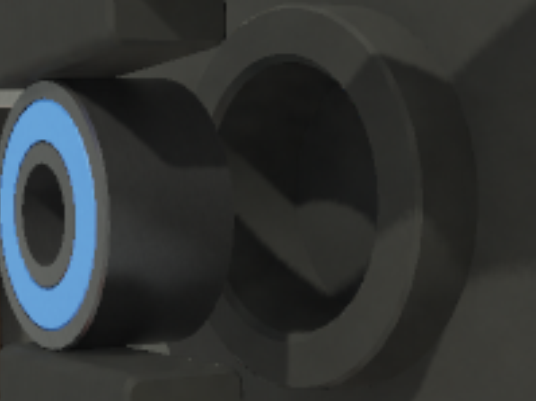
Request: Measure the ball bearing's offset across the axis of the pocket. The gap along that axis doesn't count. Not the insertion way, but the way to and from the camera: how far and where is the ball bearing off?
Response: 3.6 mm too far from the camera
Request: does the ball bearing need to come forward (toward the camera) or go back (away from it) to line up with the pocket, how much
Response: forward, 3.6 mm
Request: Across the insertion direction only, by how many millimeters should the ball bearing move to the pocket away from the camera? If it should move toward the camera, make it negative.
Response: -3.6 mm
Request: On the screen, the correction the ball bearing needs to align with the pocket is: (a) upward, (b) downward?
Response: (a) upward
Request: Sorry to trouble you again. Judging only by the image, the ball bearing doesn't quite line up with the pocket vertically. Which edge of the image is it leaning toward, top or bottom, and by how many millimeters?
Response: Bottom, 0.7 mm
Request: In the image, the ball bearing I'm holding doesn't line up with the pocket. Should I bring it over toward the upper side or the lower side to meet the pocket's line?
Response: upper
